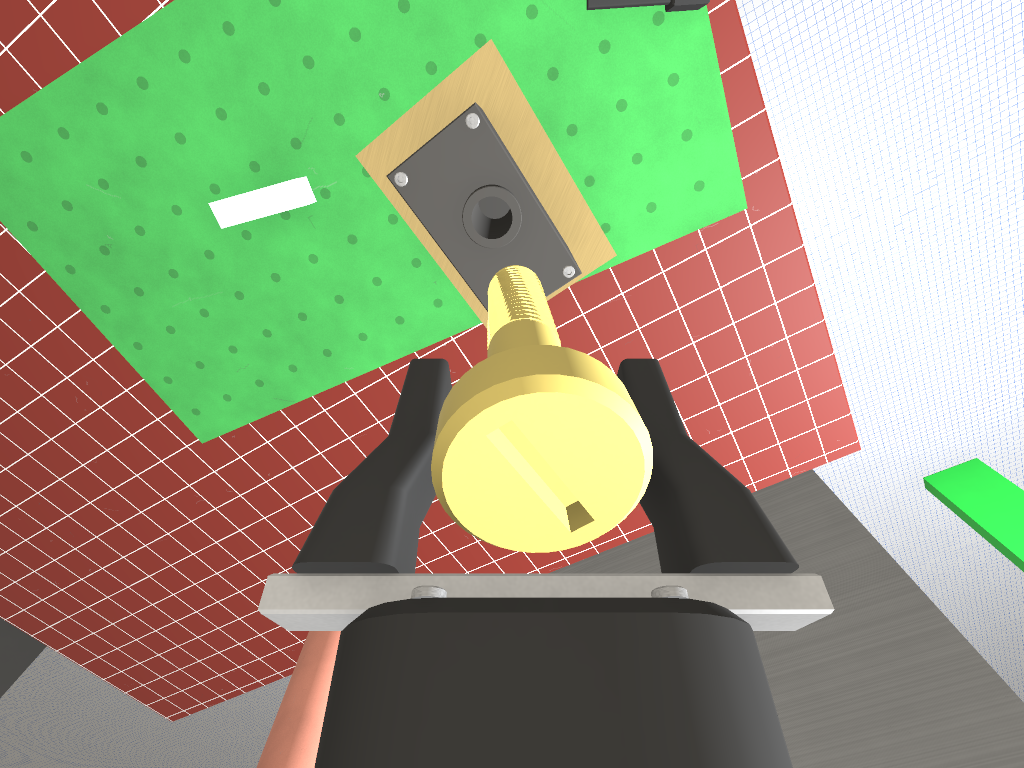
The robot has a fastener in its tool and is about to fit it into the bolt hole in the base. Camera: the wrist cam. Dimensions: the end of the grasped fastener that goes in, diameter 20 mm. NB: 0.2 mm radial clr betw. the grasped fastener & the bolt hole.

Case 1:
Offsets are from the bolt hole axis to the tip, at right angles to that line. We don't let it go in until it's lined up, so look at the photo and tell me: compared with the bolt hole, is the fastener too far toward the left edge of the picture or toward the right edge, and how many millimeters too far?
Toward the right edge, 10.4 mm

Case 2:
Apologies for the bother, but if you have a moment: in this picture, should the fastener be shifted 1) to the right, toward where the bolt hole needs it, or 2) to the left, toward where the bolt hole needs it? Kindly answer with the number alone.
2

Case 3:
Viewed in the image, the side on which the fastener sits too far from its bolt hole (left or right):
Right

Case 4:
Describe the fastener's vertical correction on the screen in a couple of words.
Move it up

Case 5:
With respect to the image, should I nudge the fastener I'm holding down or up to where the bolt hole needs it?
up

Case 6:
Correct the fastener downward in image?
No

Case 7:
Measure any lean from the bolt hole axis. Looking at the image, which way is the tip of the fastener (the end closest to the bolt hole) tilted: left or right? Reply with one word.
left
